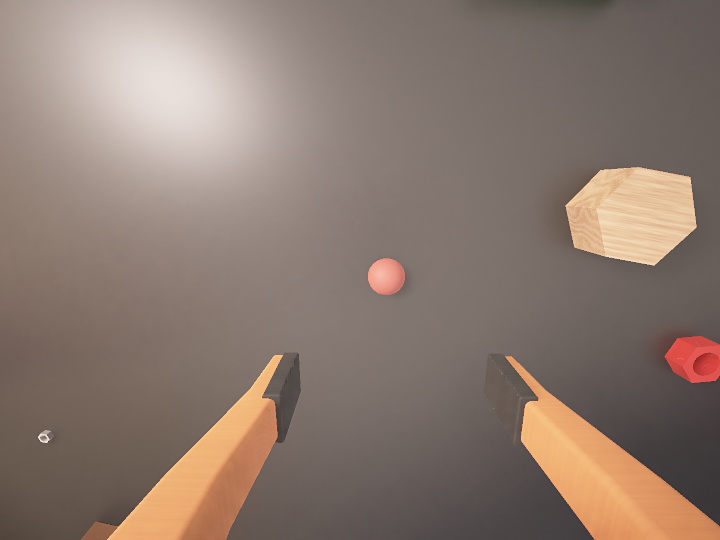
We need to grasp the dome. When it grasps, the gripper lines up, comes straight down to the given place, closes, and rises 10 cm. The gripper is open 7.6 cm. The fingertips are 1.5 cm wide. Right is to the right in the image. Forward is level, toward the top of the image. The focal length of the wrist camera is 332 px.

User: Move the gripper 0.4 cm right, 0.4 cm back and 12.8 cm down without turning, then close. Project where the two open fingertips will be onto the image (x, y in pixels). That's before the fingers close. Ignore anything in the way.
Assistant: (337, 289) and (434, 289)

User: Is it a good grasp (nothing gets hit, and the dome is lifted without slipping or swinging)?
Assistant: No.

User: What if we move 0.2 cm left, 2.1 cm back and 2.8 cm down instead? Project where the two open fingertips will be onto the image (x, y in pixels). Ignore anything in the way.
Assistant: (308, 379) and (458, 380)

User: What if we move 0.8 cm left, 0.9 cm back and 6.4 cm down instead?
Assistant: (308, 327) and (434, 328)

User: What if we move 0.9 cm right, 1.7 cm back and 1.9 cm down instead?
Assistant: (328, 382) and (488, 383)

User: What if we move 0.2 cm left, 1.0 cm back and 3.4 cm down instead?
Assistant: (310, 353) and (457, 354)
